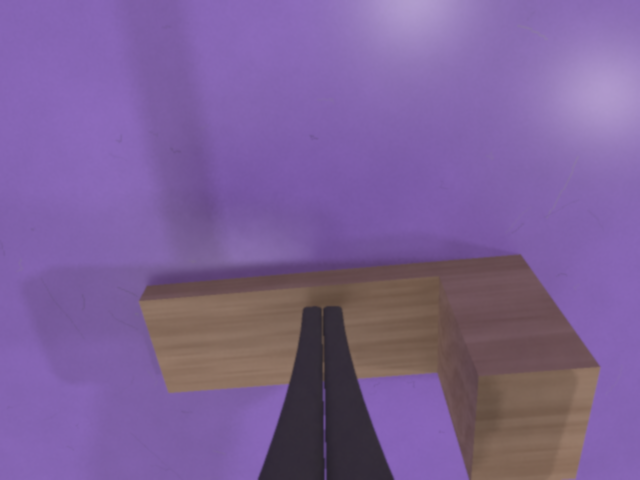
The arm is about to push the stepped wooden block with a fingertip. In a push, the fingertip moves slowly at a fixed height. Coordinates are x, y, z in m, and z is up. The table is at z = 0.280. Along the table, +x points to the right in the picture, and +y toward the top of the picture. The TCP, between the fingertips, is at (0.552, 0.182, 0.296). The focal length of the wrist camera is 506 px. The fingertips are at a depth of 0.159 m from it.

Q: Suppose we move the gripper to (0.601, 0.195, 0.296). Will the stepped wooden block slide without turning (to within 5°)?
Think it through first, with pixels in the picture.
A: The push goes from (322, 316) to (483, 283).
In the picture, it goes mostly right.
The center of mass is at (417, 348). Projected to the push's height, it's at (416, 342).
The push's line passes above the center of mass.
Pushing right, above the center of mass, turns it clockwise.
Answer: No
